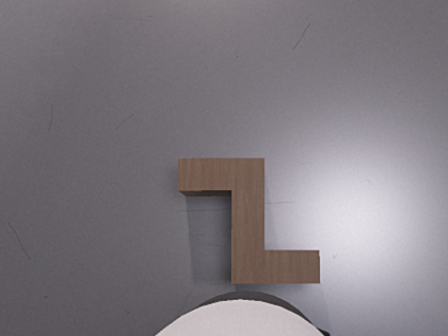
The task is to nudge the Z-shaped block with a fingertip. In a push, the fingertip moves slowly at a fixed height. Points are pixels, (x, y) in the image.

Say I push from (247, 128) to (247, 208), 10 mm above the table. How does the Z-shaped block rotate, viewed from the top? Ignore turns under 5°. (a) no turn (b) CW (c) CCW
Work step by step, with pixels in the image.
In the image, it goes mostly down.
The center of mass is at (248, 221).
The push's line passes through the center of mass.
Pushing down, through the center of mass, slides it with almost no turn.
Answer: a
